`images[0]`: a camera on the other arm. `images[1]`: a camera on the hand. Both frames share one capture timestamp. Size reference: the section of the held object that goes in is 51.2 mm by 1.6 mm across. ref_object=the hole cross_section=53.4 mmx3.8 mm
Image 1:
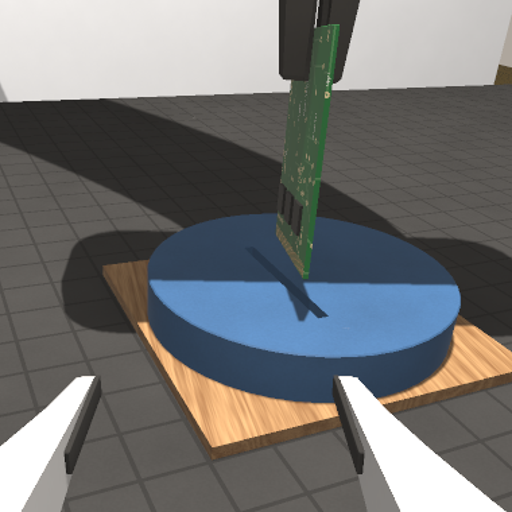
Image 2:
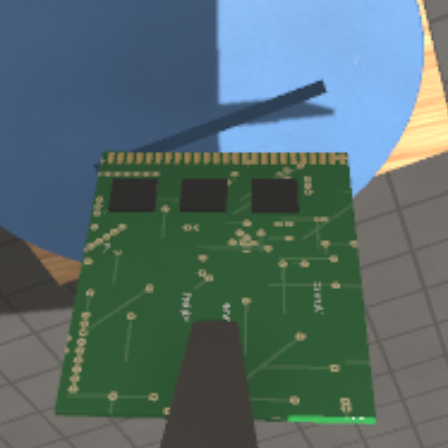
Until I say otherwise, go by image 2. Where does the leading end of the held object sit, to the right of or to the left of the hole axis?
Right

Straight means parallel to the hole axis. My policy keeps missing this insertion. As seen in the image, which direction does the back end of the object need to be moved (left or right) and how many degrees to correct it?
Right, 8 degrees

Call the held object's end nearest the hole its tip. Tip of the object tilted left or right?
Right

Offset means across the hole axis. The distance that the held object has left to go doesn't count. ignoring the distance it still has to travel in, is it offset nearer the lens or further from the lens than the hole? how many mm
nearer the lens, 0.8 mm

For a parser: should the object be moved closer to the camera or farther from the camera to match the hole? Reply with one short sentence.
It should be moved farther from the camera.

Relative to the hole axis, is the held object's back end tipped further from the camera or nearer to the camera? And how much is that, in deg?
Nearer, 3 degrees

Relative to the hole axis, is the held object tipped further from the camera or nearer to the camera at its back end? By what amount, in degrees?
Nearer, 3 degrees

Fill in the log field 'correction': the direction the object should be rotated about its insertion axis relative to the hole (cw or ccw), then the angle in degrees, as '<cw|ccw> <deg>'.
ccw 19
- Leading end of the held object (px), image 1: (289, 254)
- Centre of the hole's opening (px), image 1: (282, 278)
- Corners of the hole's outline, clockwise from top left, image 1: (243, 247), (253, 246), (328, 316), (318, 318)
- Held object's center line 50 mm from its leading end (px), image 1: (308, 90)
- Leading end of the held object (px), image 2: (224, 154)
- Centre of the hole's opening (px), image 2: (207, 129)
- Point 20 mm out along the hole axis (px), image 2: (218, 191)
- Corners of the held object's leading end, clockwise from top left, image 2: (105, 151), (344, 152), (344, 157), (106, 157)
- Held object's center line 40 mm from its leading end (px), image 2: (218, 294)
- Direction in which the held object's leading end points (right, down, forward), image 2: [0.06, -0.71, 0.70]
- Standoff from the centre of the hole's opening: 10.1 mm
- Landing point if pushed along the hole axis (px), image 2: (218, 124)
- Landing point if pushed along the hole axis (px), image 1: (286, 282)
